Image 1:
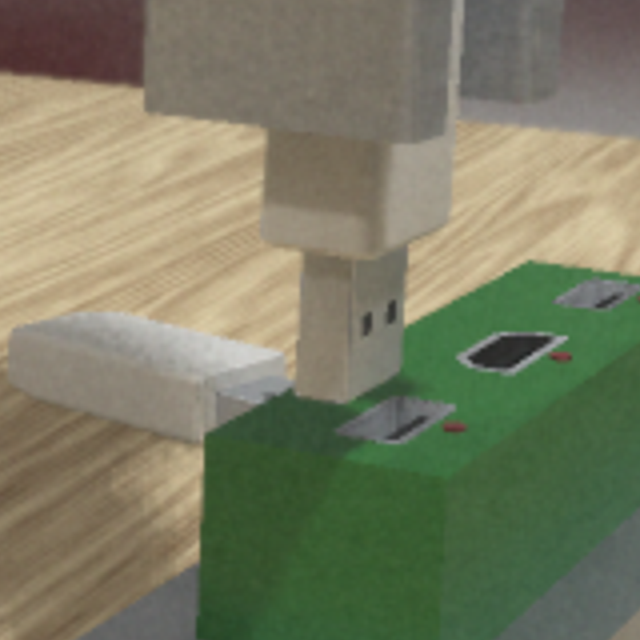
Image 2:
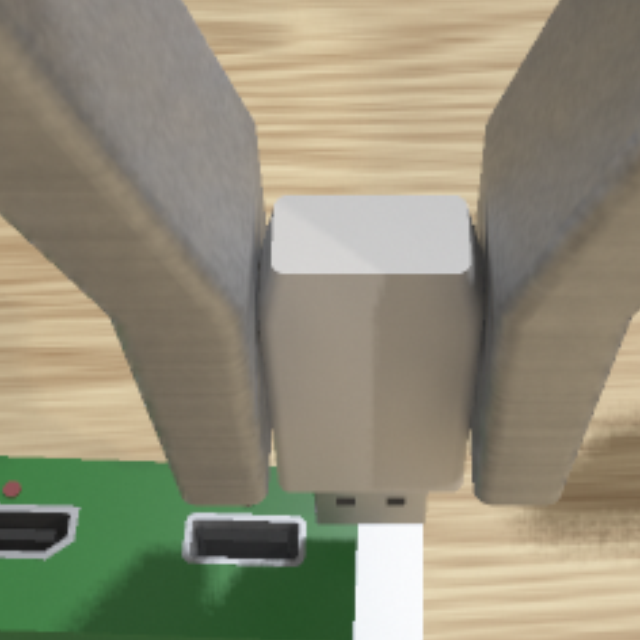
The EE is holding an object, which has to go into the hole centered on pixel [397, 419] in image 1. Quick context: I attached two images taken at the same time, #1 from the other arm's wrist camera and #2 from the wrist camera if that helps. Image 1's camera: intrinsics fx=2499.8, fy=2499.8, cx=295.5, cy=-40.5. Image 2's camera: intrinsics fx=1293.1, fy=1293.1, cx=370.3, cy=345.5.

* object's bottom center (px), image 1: (348, 385)
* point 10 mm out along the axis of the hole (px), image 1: (402, 304)
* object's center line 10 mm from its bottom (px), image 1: (355, 260)
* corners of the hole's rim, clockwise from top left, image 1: (342, 432), (399, 398), (449, 407), (395, 442)
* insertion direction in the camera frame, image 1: [-0.05, 0.99, 0.10]
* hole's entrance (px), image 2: (244, 539)
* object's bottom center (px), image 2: (370, 507)
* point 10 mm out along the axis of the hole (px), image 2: (239, 499)
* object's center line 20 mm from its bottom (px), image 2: (370, 413)
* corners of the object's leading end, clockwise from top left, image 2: (316, 489), (424, 489), (425, 525), (315, 525)
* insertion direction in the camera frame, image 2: [-0.02, 0.56, 0.83]
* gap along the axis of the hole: 6 mm
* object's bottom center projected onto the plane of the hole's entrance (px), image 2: (369, 533)
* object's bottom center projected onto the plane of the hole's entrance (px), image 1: (344, 465)

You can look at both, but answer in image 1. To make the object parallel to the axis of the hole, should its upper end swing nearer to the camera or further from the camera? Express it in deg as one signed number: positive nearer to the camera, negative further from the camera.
1.1

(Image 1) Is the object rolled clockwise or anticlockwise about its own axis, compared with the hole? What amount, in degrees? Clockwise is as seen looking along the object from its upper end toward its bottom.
1.7° anticlockwise

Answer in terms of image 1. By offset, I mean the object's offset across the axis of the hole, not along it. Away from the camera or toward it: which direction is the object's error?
Toward the camera.

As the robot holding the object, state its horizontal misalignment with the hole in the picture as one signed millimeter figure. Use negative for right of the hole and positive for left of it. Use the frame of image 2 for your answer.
-14 mm

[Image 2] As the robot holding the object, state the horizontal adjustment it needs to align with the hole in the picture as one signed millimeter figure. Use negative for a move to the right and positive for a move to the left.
+14 mm

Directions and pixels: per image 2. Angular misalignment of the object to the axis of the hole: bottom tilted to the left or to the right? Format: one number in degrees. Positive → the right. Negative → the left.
1.2

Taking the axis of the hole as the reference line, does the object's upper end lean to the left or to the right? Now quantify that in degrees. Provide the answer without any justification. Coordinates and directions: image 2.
1.2° left
